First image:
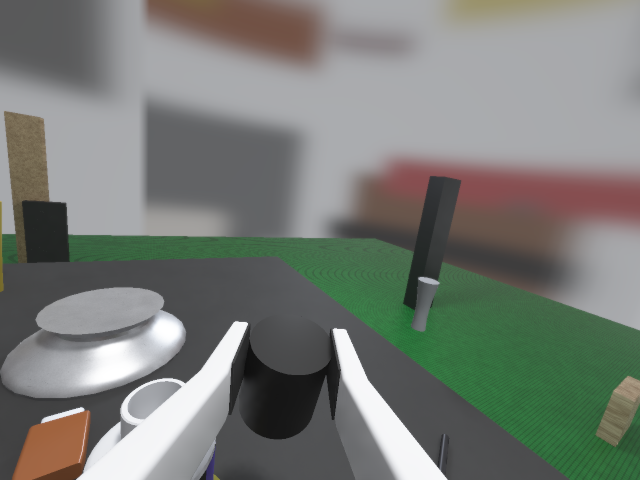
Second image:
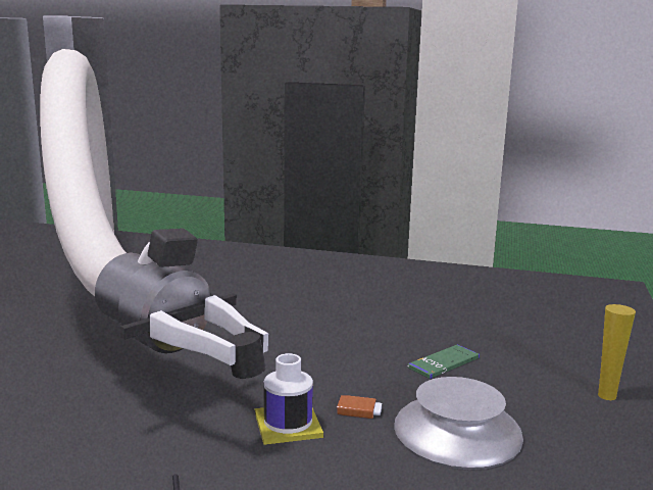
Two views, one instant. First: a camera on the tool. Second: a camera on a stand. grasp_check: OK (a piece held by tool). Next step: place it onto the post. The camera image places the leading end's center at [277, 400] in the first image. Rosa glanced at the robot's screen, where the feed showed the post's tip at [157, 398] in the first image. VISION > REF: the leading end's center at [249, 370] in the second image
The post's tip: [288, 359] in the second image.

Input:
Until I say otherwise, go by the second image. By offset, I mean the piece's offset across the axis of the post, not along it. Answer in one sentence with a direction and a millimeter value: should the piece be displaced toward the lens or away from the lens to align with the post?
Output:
It should be displaced 29 mm away from the lens.
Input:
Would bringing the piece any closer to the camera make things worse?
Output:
Yes
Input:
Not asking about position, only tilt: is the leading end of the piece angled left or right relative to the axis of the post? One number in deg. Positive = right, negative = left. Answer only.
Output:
+10
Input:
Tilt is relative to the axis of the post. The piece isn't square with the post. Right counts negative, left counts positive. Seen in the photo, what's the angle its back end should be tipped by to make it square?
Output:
-10°
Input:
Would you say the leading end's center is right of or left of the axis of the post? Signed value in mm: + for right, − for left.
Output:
-33
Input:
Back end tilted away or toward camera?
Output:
away
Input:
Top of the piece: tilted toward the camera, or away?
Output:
Away
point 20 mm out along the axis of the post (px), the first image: [157, 350]
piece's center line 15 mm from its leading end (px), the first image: [284, 370]
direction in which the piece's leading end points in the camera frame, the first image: [-0.24, 0.91, 0.33]
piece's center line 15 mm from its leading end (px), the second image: [246, 354]
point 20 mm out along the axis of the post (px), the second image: [288, 337]
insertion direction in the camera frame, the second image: [-0.02, 0.96, 0.29]
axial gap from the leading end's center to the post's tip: 4 mm
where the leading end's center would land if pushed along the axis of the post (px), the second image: [249, 375]
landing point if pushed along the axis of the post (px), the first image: [276, 409]
